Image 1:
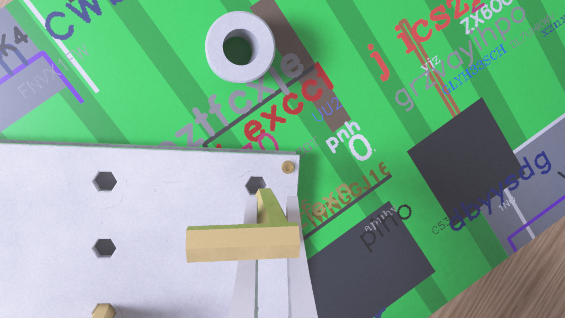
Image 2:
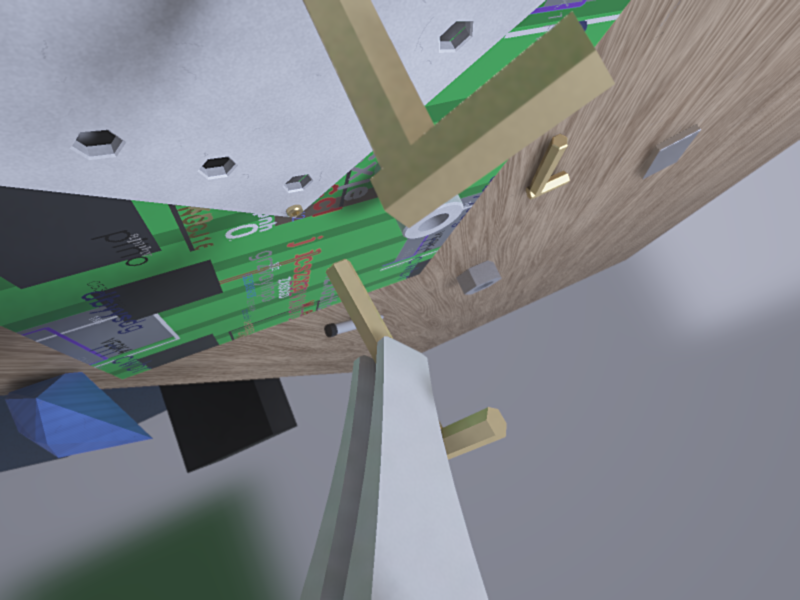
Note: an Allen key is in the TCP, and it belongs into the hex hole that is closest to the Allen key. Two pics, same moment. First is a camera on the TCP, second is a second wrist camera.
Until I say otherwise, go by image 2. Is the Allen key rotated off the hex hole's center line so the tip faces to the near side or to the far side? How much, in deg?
1 degree to the near side
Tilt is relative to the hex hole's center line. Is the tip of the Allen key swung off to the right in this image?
No.
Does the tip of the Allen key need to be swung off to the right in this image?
Yes.
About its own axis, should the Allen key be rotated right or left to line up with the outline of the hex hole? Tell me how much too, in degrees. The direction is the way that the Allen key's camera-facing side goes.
4 degrees right
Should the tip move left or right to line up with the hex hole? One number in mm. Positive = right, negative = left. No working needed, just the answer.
-1.2
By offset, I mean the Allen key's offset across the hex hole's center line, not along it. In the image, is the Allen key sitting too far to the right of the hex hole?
Yes
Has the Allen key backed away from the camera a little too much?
Yes
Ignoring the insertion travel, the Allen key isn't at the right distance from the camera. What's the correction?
Bring it closer to the camera.
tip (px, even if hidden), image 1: (264, 198)
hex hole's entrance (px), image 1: (256, 186)
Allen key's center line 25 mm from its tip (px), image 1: (269, 210)
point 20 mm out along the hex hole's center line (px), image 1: (261, 196)
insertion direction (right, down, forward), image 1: [-0.15, -0.15, 0.98]
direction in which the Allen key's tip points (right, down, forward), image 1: [-0.09, -0.07, 0.99]
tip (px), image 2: (337, 265)
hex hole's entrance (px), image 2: (298, 183)
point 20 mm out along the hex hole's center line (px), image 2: (320, 236)
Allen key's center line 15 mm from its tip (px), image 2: (359, 305)
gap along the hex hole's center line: 30.7 mm
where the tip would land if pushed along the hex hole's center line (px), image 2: (302, 184)
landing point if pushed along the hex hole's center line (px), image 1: (256, 181)
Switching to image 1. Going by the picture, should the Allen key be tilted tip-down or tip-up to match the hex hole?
tip-up
